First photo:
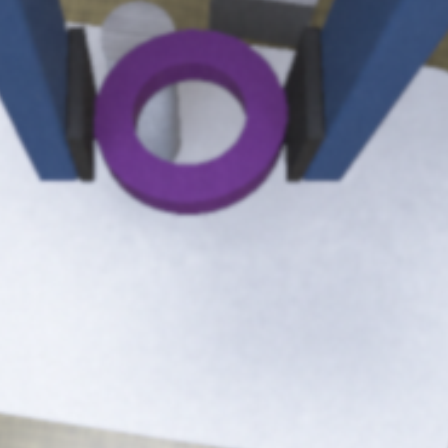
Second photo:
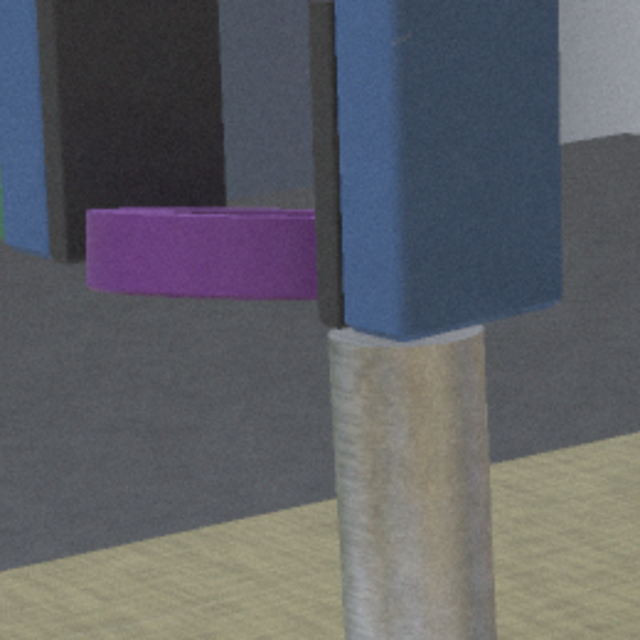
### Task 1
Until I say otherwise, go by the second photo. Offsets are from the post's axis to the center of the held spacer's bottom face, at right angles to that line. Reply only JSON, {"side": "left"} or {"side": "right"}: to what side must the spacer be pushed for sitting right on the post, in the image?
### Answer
{"side": "right"}
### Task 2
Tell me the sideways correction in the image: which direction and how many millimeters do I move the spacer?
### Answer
Right, 9.3 mm
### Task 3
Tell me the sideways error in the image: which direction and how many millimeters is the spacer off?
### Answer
Left, 9.3 mm
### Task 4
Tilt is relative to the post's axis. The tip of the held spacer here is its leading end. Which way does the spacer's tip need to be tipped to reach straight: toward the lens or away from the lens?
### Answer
Away from the lens, by 8°.
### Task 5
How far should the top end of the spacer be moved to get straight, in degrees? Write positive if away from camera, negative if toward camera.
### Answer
-8°
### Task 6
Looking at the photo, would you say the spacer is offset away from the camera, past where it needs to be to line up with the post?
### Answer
No
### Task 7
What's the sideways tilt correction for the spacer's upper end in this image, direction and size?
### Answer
Left, 4°
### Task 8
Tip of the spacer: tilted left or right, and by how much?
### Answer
Left by 4°
